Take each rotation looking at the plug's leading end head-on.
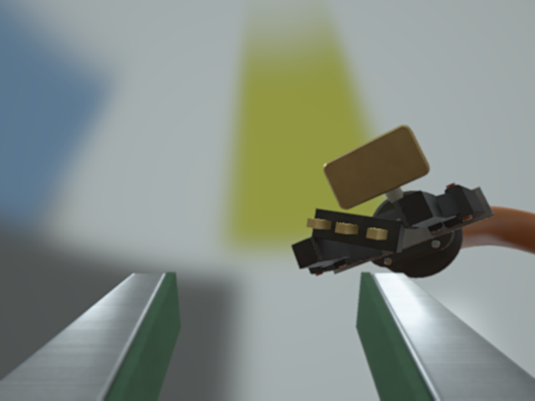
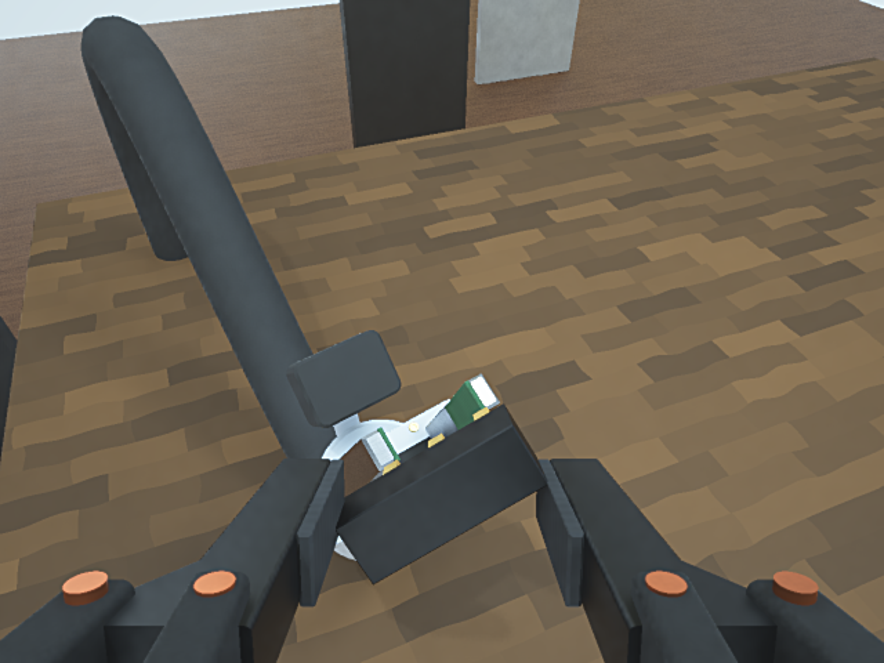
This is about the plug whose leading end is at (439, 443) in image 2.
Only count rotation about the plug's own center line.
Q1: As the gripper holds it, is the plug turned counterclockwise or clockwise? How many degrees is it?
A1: clockwise, 31.5°
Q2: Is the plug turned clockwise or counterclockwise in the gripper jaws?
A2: clockwise
